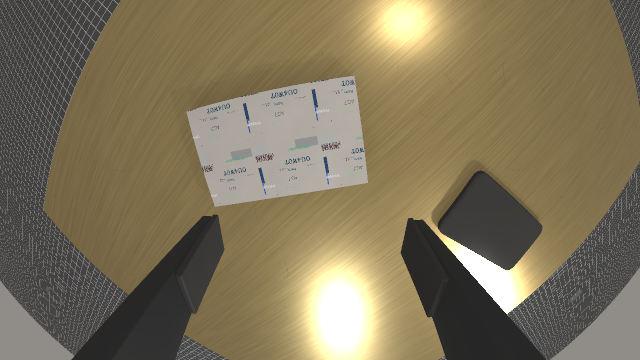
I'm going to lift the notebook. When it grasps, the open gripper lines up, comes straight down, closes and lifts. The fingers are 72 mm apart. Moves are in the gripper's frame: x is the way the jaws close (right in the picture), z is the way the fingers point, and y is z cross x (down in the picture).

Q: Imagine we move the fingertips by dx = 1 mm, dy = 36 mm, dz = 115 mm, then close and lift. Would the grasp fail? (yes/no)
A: yes

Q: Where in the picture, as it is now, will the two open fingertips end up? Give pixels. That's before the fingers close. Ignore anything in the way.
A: (271, 192) and (357, 194)

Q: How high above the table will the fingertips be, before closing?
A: 4 mm

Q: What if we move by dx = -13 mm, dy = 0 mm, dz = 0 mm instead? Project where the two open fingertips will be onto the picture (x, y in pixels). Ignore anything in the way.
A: (192, 230) and (371, 236)

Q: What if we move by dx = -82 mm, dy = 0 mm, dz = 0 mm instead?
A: (83, 217) and (199, 231)

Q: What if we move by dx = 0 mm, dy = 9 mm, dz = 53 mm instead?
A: (251, 195) and (375, 197)

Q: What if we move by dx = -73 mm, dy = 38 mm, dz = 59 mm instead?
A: (162, 225) and (256, 231)
